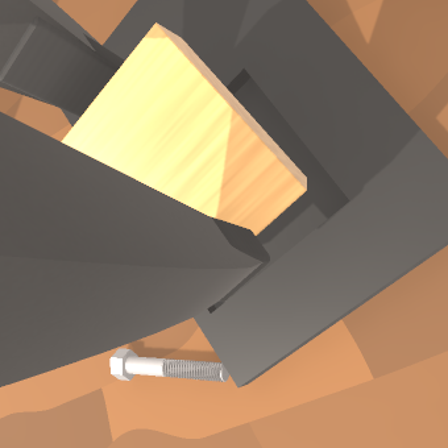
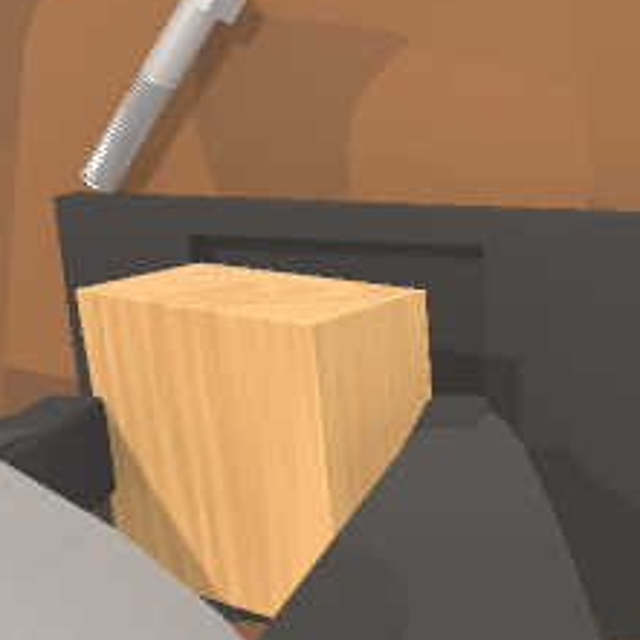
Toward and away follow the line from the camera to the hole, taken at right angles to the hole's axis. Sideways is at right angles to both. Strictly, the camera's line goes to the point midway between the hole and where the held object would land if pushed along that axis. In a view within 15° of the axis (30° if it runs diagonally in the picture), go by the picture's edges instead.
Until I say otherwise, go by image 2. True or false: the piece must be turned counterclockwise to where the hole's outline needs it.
False

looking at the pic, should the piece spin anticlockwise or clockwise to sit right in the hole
clockwise

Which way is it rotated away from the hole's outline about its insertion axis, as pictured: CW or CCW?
CCW

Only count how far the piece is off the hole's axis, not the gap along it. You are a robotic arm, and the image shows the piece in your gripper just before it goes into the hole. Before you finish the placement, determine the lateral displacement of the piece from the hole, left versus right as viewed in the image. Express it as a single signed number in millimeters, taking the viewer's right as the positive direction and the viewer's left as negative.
+3 mm

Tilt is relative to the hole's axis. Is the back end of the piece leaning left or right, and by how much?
Left, 25°

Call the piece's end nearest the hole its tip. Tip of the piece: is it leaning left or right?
Right.

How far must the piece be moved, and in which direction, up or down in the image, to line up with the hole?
1 mm down

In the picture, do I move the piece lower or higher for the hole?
Move it lower in the picture.

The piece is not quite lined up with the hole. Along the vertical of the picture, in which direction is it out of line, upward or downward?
Upward
